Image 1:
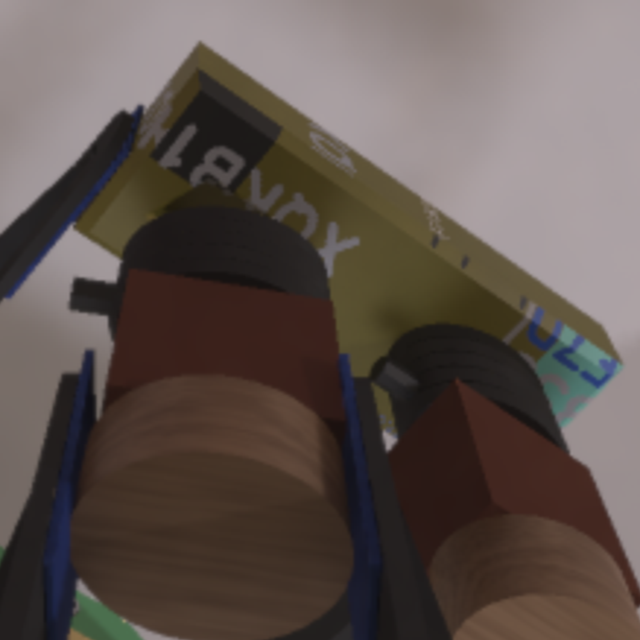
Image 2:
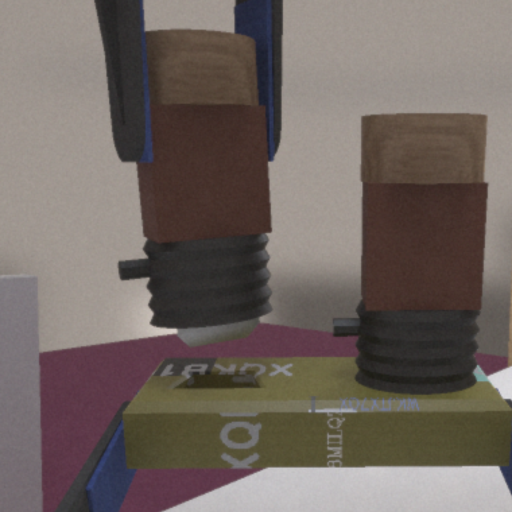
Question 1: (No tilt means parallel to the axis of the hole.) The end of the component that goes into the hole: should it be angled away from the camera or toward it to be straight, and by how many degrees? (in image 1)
Toward the camera, 2°
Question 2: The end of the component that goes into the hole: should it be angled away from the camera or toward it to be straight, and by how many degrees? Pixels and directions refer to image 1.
Toward the camera, 2°
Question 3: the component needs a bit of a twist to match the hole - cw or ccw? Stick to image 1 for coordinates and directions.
cw
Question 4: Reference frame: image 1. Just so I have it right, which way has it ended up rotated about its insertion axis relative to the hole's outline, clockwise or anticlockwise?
Anticlockwise
